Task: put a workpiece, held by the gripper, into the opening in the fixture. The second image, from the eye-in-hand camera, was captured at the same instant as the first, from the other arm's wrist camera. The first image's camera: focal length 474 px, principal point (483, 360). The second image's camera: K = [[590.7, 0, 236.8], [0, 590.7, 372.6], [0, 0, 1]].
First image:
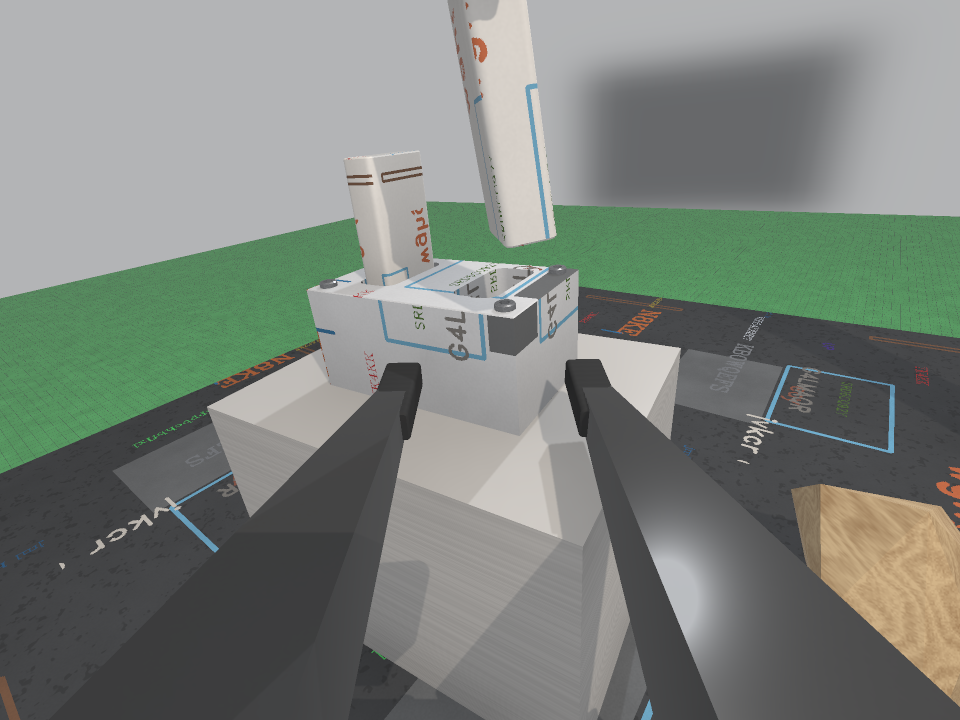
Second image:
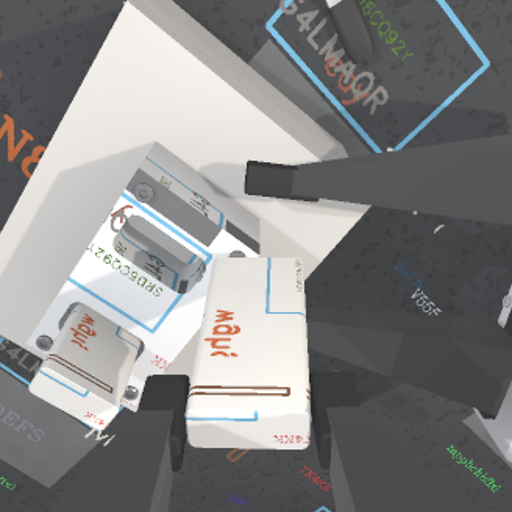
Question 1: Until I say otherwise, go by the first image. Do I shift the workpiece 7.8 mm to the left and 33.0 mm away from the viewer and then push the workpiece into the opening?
Not yet. Swing the workpiece's rear end 6.7° to the right, pivoting on its tip. Turn it 38.4° clockwise, as seen from its rear end. Then make that move, and push it straight in.

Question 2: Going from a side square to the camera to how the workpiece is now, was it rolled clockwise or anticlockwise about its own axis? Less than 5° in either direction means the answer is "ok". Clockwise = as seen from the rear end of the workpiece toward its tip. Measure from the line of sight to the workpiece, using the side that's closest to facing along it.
Anticlockwise
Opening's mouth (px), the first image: (495, 281)
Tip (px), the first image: (520, 234)
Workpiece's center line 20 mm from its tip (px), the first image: (506, 148)
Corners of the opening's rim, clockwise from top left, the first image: (448, 293), (497, 267), (537, 270), (493, 299)
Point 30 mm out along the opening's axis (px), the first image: (489, 186)
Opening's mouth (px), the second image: (159, 256)
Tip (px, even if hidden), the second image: (257, 274)
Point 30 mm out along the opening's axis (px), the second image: (146, 294)
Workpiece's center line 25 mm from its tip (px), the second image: (254, 320)
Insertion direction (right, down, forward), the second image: [0.03, -0.55, 0.83]
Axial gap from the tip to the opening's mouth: 21.6 mm
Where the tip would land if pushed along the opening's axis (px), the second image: (257, 247)
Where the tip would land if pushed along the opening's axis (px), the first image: (523, 315)

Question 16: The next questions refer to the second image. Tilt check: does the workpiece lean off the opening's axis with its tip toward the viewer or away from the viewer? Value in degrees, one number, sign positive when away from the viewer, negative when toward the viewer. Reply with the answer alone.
-6.7

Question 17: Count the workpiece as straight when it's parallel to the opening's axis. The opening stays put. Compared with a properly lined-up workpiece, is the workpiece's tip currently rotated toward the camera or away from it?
The tip is rotated 6.7° toward the camera.
